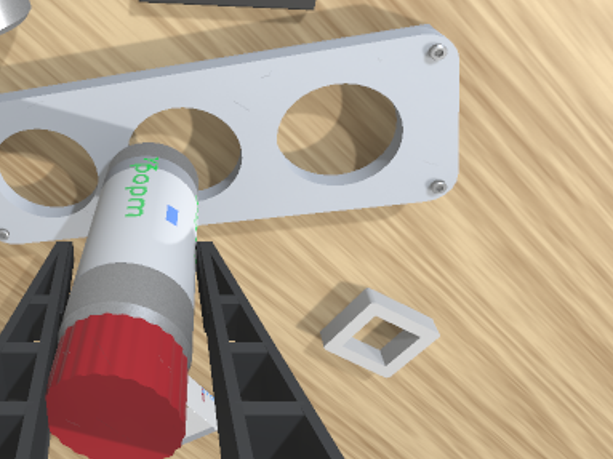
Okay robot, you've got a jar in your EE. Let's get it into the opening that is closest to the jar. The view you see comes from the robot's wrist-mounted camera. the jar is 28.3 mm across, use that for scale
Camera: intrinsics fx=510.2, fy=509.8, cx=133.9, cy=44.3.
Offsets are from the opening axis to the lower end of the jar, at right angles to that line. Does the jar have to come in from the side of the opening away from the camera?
Yes
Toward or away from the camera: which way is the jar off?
Away from the camera
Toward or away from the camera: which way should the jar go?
Toward the camera
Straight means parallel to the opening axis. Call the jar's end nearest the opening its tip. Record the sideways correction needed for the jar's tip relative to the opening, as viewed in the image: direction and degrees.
Left, 2°
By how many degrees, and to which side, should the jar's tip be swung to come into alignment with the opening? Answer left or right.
2 degrees, left
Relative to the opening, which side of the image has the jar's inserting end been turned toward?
Right
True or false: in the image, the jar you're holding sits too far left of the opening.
True
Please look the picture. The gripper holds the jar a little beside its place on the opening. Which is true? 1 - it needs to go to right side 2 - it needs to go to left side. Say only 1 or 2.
1
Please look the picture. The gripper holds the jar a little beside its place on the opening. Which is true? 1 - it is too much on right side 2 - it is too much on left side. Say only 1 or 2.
2
